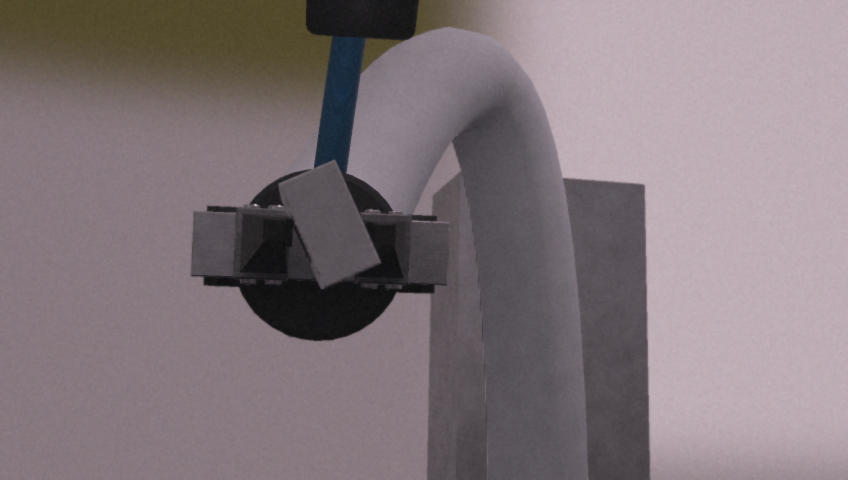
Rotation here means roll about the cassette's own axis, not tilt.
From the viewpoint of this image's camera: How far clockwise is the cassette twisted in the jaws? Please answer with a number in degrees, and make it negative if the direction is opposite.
-26
